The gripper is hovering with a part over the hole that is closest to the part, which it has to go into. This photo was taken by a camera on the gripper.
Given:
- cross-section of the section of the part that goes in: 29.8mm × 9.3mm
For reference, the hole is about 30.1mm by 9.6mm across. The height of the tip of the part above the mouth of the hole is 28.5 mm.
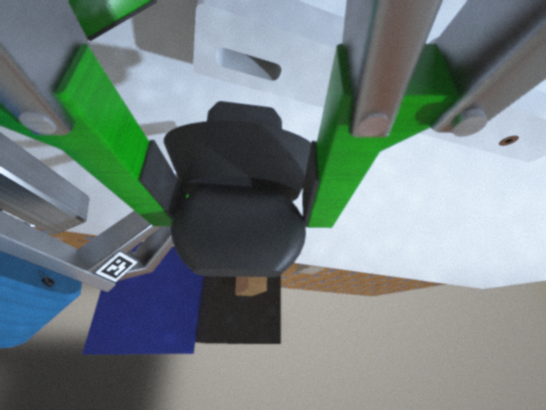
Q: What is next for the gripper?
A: Twist the part 8° clockwise, as seen from its tail end. Then push it straight in.
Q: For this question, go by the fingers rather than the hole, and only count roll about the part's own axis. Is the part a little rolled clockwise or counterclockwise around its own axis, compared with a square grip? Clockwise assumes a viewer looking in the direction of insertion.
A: clockwise
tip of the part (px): (245, 111)
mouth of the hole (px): (249, 65)
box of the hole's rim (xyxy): [216, 48, 281, 80]
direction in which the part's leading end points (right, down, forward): [-0.02, -0.89, 0.45]
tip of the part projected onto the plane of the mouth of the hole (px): (249, 65)
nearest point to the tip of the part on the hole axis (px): (245, 111)
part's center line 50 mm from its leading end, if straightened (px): (236, 223)
